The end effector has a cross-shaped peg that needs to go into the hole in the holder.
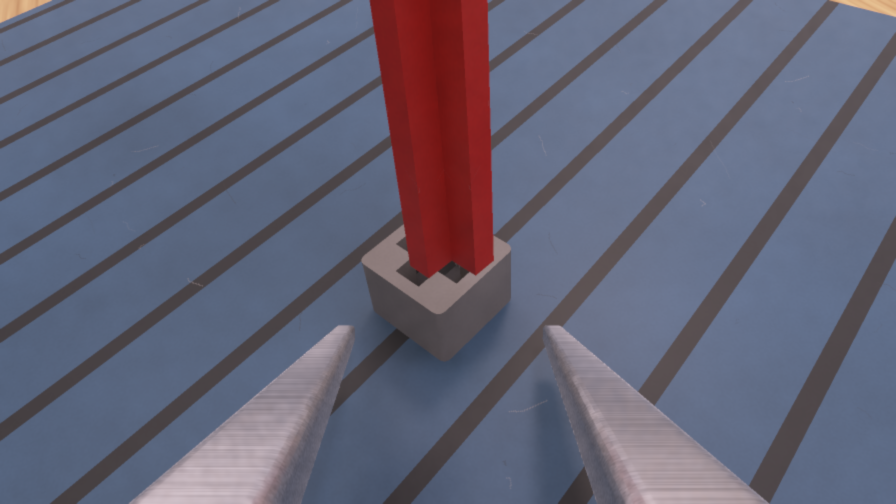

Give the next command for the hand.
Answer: Tilt the cross-shaped peg's rear end 2.6 degrees towards the camera, pivoting on its tip. Shift the cross-shaped peg 4.2 mm left and 22.8 mm away from the camera. Then slide it straight in.
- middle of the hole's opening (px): [436, 254]
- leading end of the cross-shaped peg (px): [451, 247]
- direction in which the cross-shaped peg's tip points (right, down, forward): [0.06, 0.71, 0.70]
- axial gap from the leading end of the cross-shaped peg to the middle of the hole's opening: 26.7 mm
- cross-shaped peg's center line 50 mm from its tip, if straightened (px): [433, 59]
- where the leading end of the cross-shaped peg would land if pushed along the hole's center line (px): [457, 315]
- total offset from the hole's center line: 23.2 mm
